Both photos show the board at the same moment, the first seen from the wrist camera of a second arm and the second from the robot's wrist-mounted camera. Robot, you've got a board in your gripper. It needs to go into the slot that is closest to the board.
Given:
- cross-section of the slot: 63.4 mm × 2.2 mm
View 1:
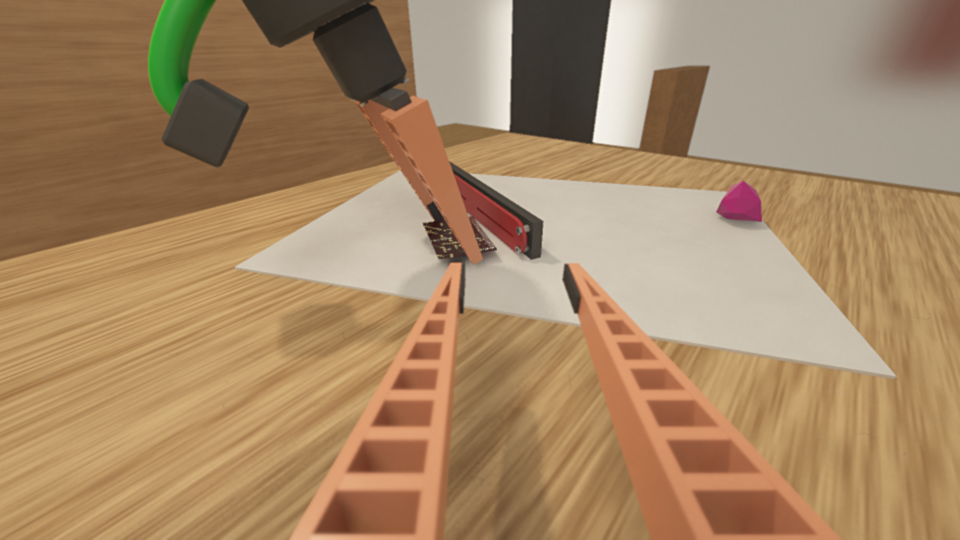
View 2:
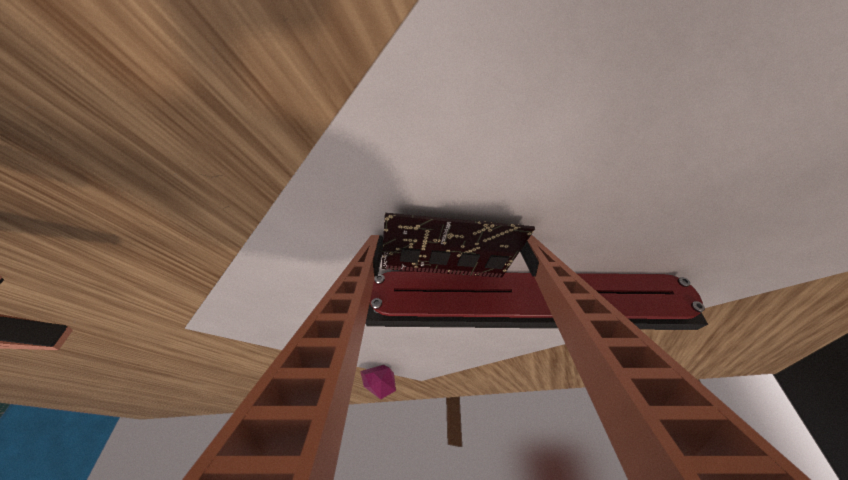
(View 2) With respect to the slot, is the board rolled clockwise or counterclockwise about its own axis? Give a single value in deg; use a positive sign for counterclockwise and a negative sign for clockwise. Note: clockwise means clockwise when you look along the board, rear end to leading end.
1
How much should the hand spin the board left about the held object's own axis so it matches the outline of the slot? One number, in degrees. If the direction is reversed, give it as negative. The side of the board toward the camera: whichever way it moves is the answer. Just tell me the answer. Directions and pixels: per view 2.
1
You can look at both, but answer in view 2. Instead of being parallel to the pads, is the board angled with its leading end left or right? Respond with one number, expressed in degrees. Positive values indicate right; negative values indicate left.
-8
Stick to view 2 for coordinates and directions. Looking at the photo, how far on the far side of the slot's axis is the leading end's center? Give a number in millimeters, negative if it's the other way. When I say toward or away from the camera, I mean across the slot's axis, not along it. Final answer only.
3.3
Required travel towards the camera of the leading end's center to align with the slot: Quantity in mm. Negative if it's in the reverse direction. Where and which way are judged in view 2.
3.3
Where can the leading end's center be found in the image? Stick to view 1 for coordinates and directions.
(483, 231)
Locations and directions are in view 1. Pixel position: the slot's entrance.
(493, 221)
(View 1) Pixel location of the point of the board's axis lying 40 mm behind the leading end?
(431, 239)
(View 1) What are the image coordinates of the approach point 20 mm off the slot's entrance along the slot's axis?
(469, 225)
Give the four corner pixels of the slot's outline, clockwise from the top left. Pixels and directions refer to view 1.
(477, 206), (513, 235), (513, 238), (477, 209)
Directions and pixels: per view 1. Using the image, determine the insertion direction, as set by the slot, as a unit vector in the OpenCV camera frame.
[0.91, -0.22, 0.35]
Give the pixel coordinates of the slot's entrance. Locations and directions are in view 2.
(452, 290)
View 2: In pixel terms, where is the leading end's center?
(443, 272)
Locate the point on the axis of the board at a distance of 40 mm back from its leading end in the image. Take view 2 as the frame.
(461, 222)
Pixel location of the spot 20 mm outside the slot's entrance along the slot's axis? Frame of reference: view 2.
(456, 270)
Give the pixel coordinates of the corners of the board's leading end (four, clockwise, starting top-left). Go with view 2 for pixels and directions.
(384, 266), (499, 275), (500, 277), (383, 269)
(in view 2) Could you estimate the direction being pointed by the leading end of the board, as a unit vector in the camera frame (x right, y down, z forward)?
[-0.14, 0.59, 0.79]
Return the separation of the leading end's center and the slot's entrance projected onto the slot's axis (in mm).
11.4 mm
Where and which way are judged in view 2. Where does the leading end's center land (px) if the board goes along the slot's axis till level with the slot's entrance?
(442, 283)
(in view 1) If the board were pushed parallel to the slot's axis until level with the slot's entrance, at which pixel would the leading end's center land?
(496, 228)
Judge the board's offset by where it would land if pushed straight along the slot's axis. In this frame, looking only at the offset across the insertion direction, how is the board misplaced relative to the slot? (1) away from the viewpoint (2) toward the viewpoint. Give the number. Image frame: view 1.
2
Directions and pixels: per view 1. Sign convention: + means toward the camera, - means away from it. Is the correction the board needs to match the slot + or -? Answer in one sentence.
The correction is -.
